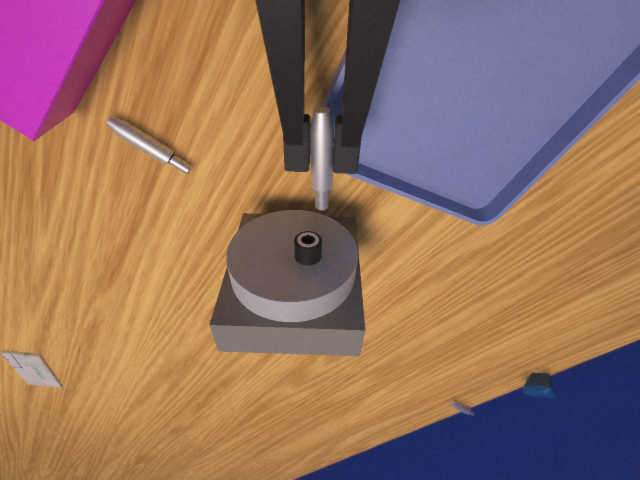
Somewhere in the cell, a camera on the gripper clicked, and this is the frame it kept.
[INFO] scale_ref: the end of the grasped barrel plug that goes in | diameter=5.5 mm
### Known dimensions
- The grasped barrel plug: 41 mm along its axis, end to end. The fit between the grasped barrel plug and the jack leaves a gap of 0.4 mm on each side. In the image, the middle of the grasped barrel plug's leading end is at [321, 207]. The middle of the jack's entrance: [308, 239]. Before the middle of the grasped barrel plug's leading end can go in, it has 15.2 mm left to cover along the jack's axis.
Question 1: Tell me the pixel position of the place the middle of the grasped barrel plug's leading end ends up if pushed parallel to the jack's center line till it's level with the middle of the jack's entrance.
[320, 234]

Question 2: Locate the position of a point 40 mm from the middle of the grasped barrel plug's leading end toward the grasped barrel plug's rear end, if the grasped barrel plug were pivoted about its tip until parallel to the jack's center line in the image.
[325, 112]

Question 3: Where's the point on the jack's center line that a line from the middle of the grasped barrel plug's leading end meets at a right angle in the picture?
[308, 212]

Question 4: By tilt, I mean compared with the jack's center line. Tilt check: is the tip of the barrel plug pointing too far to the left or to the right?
right

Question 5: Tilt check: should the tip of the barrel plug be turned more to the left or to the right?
left

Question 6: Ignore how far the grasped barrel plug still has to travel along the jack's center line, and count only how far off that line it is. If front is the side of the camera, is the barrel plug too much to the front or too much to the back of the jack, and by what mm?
Too much to the back, 3.5 mm.

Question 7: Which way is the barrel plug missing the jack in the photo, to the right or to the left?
It's missing it to the right.

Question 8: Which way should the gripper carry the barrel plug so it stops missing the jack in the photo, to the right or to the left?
It should carry it to the left.
